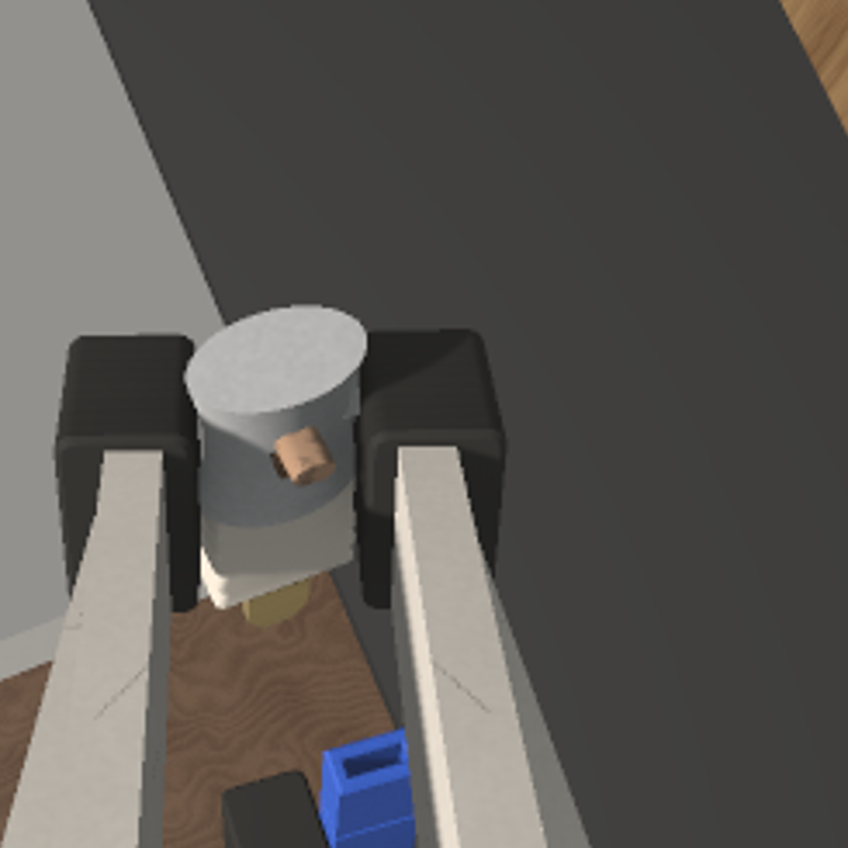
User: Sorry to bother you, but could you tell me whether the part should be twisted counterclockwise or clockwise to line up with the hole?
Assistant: Clockwise
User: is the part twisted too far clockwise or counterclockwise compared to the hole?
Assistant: counterclockwise
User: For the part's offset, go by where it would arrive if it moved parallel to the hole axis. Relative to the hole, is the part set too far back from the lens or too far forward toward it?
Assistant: Too far back from the lens, 5 mm.
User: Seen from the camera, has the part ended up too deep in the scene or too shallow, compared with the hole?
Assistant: Too deep
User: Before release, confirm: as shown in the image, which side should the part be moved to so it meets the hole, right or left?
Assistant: Right
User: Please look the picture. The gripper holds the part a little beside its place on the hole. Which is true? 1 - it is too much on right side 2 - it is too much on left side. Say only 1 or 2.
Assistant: 2
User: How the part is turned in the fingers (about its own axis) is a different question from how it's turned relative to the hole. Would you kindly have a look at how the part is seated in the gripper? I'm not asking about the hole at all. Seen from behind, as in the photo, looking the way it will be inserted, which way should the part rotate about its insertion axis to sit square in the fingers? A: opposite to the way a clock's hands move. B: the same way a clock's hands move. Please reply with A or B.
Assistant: B
